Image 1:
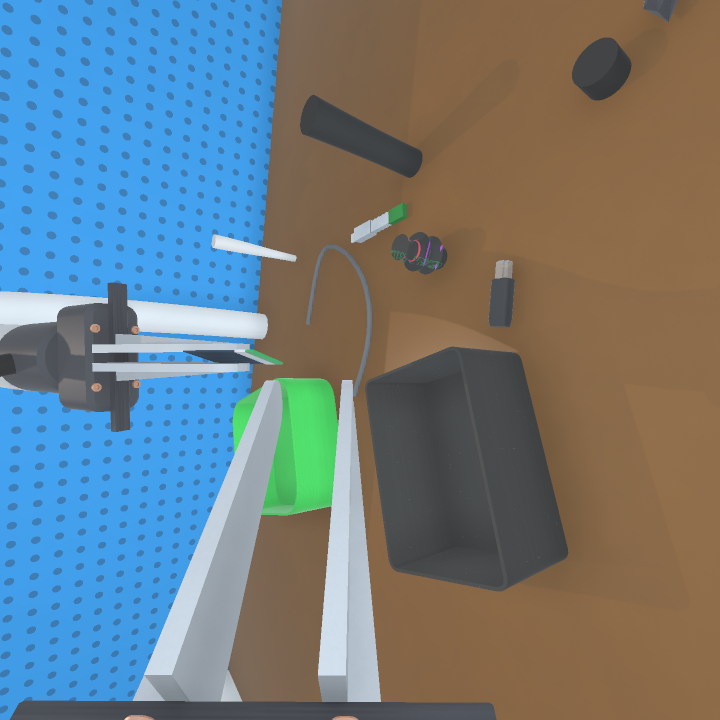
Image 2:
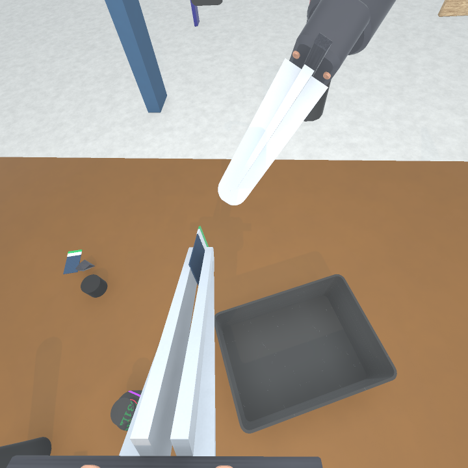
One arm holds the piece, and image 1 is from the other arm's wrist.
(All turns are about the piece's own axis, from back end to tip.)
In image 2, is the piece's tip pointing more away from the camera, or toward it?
Away

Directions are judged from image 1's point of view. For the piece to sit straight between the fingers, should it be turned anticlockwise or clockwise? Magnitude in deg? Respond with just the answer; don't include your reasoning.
Anticlockwise, 16°

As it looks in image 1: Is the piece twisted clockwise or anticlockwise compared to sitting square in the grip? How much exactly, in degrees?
Clockwise, 16°

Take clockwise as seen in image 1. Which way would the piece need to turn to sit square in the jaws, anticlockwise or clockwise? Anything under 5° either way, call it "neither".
Anticlockwise
